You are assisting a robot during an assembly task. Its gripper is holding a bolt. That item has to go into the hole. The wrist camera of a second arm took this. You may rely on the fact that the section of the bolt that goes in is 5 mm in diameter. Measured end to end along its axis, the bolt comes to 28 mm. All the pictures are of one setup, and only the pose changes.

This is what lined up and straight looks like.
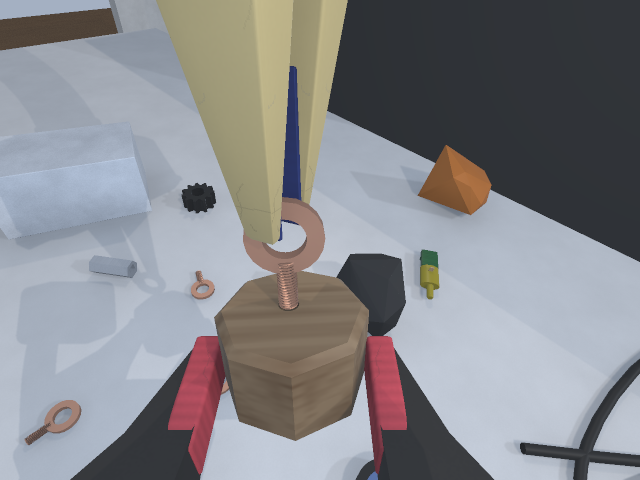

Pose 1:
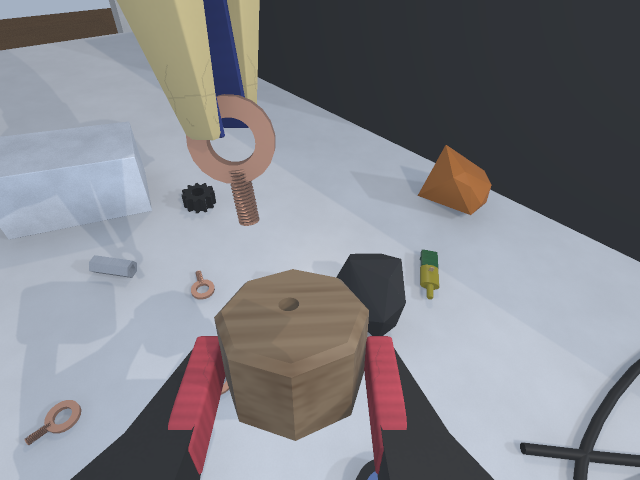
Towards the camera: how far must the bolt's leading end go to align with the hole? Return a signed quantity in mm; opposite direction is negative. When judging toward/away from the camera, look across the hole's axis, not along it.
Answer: 6.7
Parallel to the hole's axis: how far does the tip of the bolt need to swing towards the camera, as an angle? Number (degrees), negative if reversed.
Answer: -1
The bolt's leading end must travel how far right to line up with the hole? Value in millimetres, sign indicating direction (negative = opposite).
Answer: 7.7
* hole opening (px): (288,304)

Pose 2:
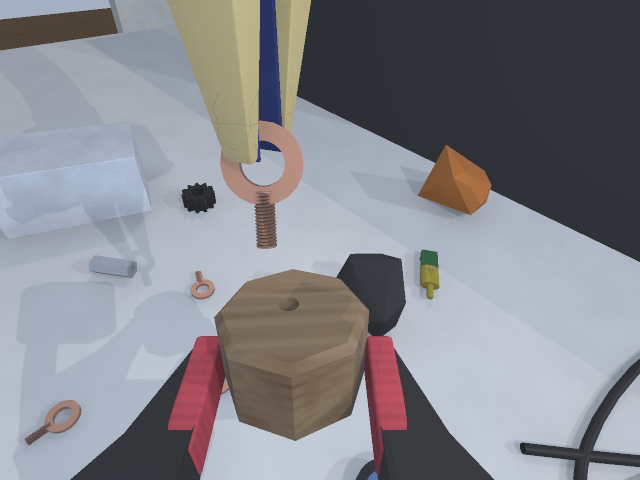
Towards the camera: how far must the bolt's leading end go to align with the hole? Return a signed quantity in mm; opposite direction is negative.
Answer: 2.9
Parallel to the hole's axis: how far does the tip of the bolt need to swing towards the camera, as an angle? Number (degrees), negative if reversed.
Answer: -15
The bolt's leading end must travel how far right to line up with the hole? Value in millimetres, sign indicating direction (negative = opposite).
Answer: 4.2
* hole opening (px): (288,304)
